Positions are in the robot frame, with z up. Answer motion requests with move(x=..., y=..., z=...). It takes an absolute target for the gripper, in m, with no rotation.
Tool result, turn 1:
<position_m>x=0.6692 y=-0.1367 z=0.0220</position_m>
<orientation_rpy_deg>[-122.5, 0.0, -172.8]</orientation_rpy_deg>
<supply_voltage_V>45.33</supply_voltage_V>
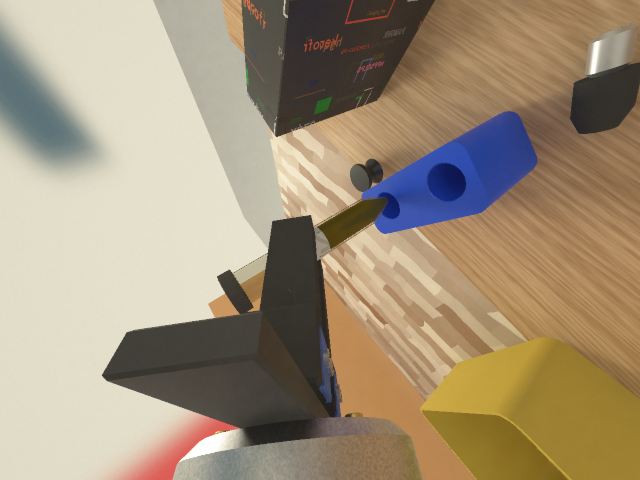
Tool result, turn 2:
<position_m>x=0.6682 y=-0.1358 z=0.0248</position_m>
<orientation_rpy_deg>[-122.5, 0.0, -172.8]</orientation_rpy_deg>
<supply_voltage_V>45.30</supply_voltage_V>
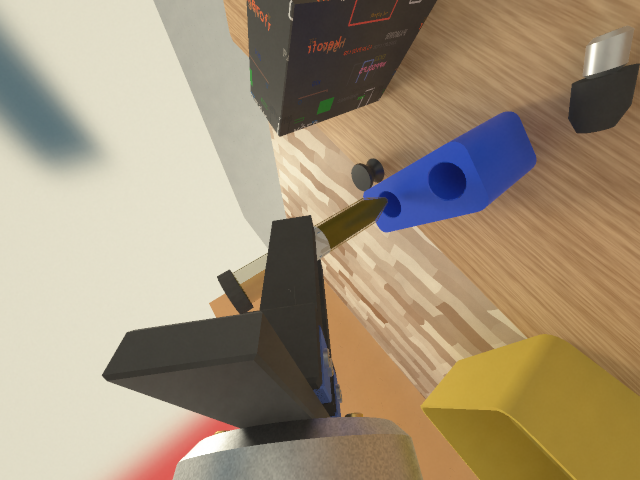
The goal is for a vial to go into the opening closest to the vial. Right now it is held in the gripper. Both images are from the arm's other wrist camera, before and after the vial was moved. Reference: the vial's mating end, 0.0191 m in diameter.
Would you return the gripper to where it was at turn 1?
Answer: move(x=0.6692, y=-0.1367, z=0.0220)
